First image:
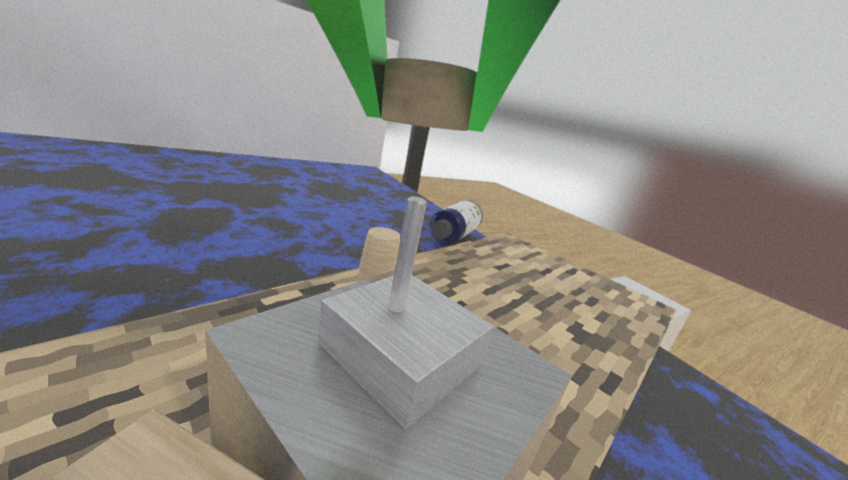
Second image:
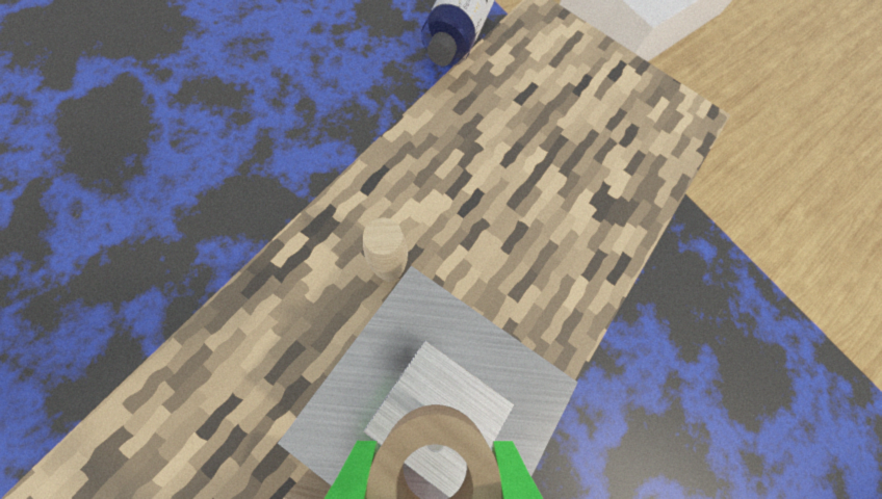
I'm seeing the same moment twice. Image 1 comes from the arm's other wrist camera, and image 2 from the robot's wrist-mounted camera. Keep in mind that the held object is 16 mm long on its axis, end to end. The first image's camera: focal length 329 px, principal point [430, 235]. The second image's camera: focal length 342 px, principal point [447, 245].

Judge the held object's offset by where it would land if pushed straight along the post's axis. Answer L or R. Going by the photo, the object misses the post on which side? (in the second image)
L
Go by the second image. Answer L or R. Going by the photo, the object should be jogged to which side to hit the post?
R
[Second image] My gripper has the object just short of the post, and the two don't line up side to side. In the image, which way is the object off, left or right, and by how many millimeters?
Left, 2.1 mm
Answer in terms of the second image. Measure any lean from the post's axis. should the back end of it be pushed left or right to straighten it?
right
